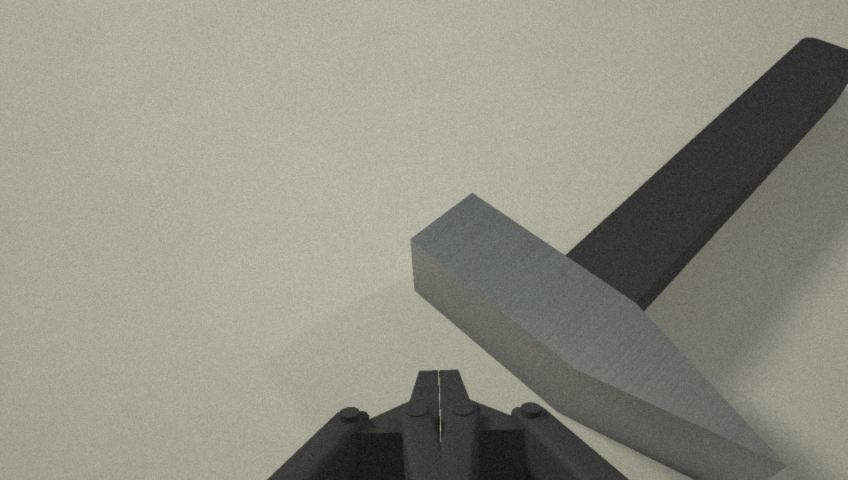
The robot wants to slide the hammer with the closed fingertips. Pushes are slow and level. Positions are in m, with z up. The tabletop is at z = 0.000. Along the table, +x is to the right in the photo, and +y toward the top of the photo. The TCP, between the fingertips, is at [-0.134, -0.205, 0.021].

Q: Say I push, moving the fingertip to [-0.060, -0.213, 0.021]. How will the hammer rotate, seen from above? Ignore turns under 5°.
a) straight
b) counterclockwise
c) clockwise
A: b
